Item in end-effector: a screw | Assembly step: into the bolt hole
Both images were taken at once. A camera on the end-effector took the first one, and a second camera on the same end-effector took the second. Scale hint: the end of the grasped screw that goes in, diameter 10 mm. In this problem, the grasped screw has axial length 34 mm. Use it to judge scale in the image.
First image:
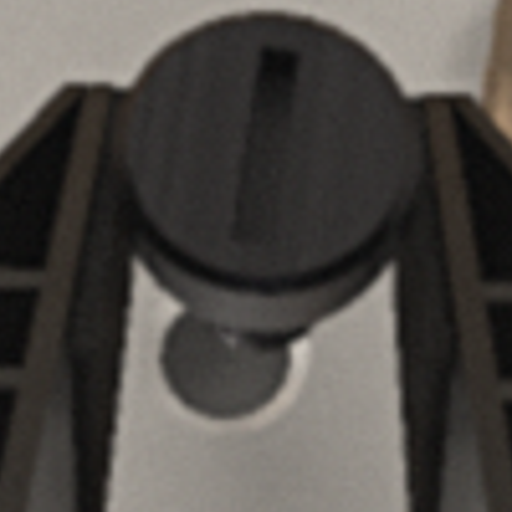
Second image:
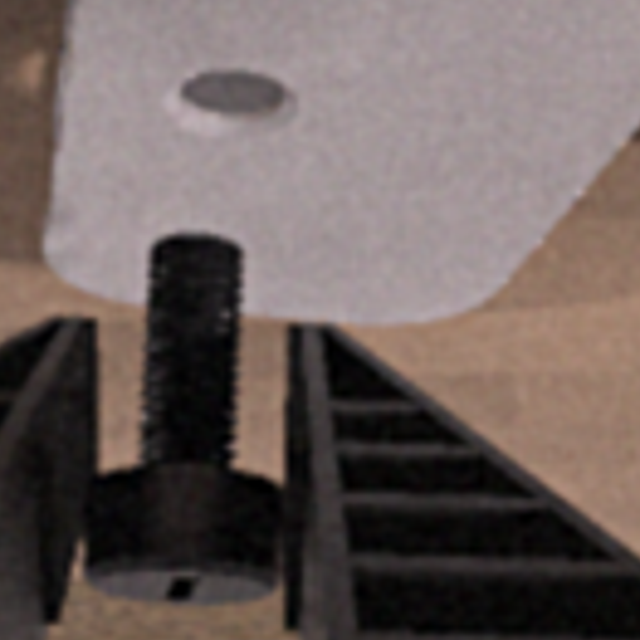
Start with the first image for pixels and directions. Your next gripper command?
Move the screw 3.2 mm left and 1.4 mm toward the bottom of the picture. Then push it straight in.
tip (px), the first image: [262, 293]
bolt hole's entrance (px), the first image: [225, 353]
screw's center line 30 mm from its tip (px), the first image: [265, 167]
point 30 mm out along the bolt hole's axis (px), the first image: [216, 262]
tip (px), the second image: [196, 250]
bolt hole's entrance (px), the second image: [231, 105]
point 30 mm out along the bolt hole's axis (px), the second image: [223, 376]
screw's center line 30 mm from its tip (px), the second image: [183, 542]
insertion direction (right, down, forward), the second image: [0.02, -0.93, 0.37]
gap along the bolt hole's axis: 15.9 mm
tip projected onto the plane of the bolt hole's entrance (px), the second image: [201, 111]
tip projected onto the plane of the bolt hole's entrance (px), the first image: [263, 338]
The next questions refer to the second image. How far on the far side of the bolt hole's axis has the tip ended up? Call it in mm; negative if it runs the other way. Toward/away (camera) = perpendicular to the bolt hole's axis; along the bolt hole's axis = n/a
1.5
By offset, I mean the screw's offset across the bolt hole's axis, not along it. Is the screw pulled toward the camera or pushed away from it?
pushed
